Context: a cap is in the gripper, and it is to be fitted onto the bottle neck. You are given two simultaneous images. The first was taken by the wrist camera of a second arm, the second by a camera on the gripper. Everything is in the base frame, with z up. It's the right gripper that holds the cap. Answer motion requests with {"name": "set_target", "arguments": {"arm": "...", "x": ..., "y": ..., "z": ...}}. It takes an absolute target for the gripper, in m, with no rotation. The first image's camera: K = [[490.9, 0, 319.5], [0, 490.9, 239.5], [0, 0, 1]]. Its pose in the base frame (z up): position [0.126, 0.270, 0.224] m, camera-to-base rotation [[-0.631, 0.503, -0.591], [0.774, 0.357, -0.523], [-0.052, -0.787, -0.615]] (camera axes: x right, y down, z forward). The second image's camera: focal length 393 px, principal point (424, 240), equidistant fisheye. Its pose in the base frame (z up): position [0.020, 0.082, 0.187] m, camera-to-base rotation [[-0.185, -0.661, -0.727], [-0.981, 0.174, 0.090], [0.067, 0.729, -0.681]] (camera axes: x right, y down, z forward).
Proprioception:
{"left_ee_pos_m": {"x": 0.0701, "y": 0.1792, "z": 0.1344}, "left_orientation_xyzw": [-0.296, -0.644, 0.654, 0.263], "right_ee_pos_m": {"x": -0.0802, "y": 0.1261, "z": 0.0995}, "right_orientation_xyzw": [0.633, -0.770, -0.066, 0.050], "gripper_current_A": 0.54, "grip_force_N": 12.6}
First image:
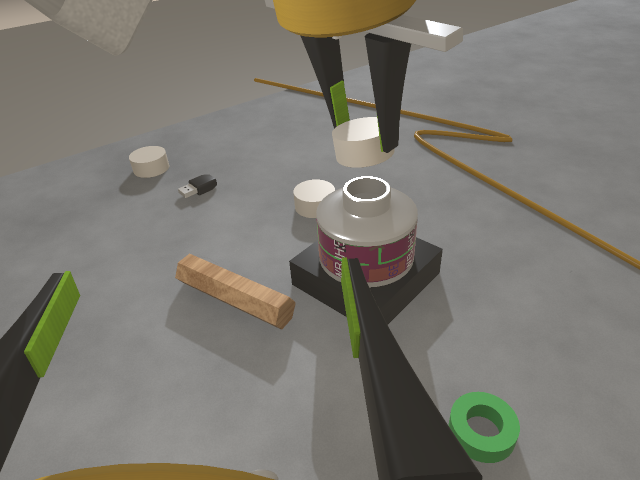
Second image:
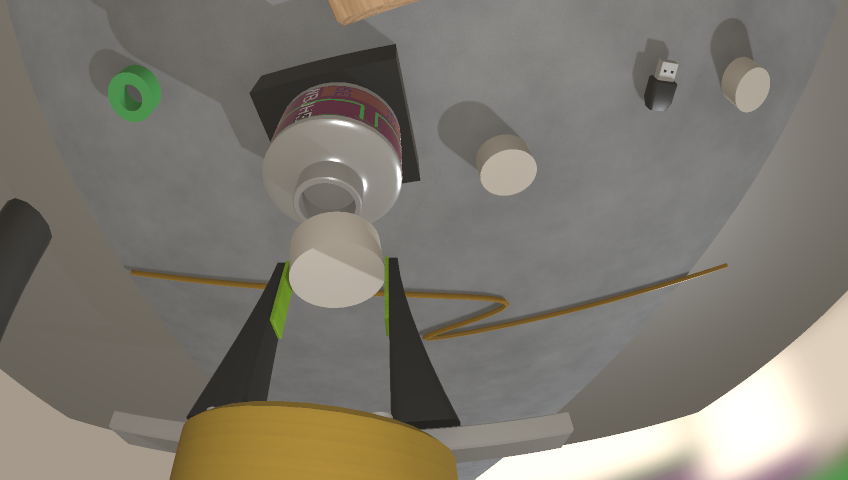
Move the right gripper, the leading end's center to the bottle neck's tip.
{"name": "set_target", "arguments": {"arm": "right", "x": -0.0763, "y": 0.1300, "z": 0.0805}}
